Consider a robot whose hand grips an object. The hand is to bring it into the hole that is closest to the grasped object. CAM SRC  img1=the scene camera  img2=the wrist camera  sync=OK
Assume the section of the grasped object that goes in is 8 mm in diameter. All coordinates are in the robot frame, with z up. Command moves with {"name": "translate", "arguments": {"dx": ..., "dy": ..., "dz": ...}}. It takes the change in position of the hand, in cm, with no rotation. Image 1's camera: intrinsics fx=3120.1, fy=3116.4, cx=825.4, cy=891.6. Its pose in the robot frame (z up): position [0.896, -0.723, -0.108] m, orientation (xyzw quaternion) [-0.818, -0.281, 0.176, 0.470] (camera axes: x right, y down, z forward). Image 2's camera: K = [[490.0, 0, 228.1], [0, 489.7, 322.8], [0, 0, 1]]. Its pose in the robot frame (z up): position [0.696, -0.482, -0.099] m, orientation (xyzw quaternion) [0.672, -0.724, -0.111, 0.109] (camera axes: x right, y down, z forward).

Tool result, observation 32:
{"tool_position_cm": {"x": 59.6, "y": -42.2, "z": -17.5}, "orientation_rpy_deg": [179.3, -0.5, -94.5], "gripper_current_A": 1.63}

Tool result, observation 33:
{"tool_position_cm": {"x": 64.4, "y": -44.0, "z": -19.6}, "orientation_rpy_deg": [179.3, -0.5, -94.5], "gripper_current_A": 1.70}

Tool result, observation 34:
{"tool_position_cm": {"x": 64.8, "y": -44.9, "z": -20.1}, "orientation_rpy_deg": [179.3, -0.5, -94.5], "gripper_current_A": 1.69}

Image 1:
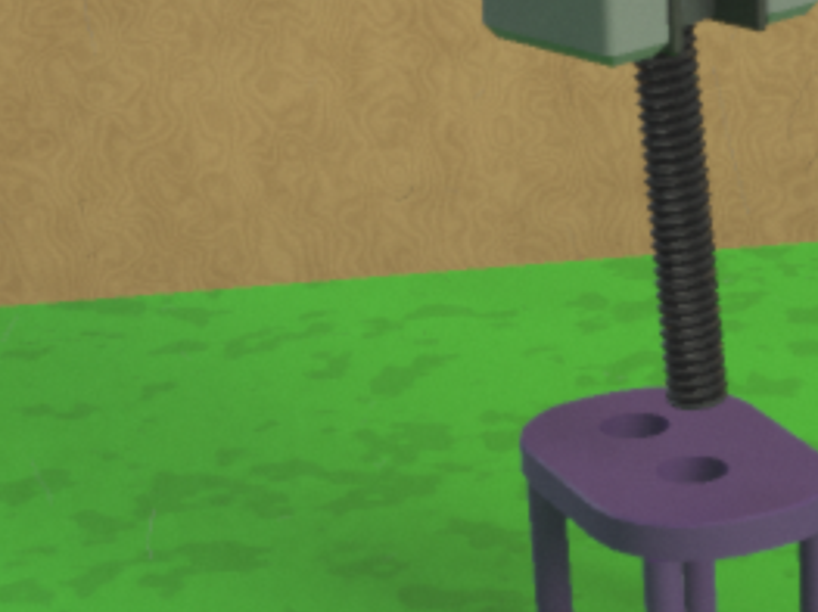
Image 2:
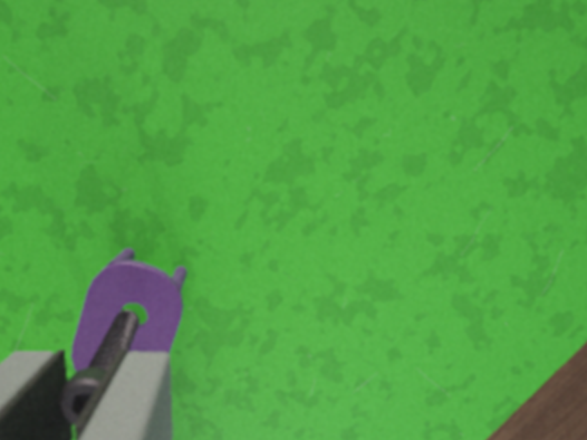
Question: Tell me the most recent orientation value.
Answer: [179.3, -0.5, -94.5]

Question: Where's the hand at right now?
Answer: {"x": 64.8, "y": -44.9, "z": -20.1}

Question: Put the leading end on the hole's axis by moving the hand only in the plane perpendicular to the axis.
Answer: {"name": "translate", "arguments": {"dx": -0.1, "dy": 0.0, "dz": 0.0}}

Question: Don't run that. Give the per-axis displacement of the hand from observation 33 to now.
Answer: {"x": 0.4, "y": -0.9, "z": -0.5}
